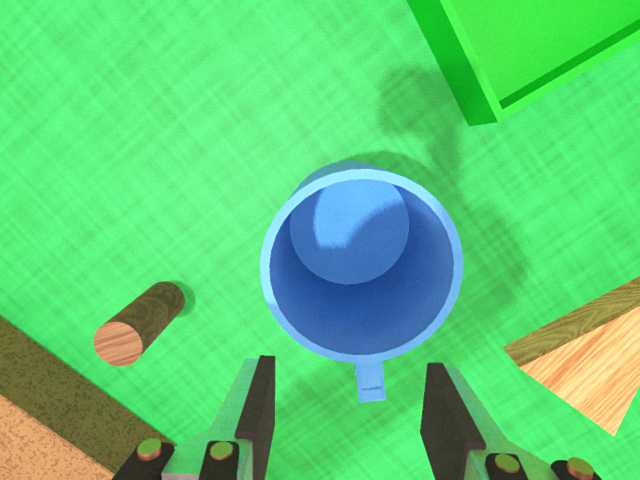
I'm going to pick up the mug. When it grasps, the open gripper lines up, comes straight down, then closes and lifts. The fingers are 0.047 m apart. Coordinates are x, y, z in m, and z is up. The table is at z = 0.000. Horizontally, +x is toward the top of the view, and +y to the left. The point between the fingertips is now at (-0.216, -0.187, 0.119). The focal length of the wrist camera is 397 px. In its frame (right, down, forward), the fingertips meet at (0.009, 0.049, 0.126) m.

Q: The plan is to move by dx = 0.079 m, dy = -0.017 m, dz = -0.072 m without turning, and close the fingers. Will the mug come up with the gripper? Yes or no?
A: No

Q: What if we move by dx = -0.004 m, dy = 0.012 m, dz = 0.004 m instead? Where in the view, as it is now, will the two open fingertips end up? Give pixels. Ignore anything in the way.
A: (234, 409) and (385, 416)

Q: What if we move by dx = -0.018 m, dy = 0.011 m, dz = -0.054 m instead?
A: (267, 357) and (369, 361)

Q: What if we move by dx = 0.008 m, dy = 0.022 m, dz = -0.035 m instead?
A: (231, 320) and (348, 325)

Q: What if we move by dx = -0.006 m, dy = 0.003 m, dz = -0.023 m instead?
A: (276, 367) and (400, 372)

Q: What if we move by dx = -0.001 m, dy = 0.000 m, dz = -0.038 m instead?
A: (287, 338) and (401, 343)

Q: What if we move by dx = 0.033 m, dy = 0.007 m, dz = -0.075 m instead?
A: (280, 237) and (377, 241)

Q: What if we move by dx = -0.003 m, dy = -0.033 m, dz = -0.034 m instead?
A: (367, 349) and (485, 354)
